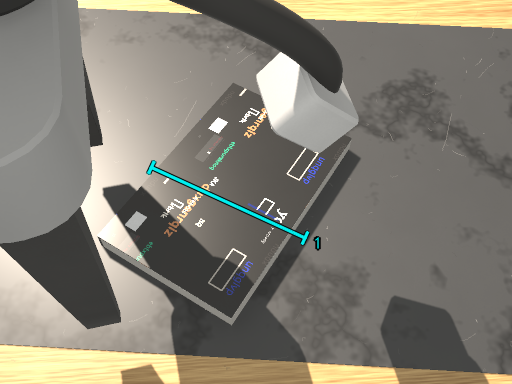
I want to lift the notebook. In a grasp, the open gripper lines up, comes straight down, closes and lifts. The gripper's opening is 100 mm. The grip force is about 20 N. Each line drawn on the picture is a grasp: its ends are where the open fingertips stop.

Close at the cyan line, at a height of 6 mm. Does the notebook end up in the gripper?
Yes.

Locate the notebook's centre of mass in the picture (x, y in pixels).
(232, 189)
